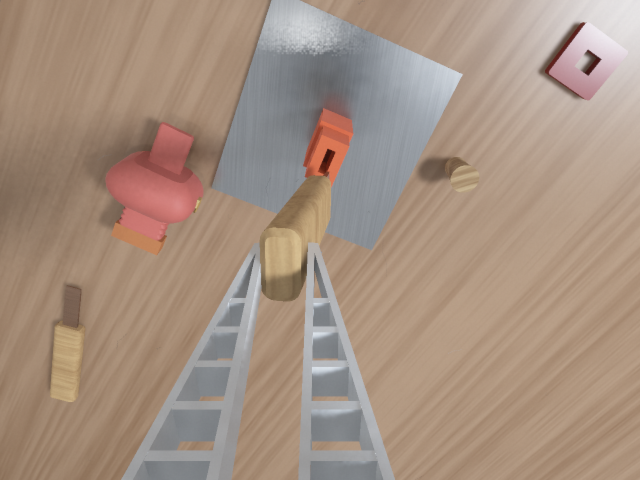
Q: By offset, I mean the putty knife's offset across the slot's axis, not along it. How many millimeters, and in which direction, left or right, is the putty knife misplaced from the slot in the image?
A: 1.5 mm, right

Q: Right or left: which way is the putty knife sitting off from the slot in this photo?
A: right

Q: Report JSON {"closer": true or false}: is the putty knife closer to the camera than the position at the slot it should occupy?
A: {"closer": false}

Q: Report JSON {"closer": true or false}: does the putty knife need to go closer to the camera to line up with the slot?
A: {"closer": true}

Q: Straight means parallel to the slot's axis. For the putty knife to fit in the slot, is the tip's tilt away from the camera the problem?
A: Yes

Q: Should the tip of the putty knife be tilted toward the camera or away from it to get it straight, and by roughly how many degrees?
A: Toward the camera, 7°

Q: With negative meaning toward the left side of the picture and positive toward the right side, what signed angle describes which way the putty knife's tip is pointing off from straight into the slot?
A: +6°

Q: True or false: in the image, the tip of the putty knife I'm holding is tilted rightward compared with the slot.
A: True

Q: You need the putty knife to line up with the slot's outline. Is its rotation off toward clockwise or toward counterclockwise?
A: It's off toward counterclockwise.

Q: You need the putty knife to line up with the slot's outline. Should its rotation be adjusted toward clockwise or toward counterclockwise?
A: It should be adjusted toward clockwise.
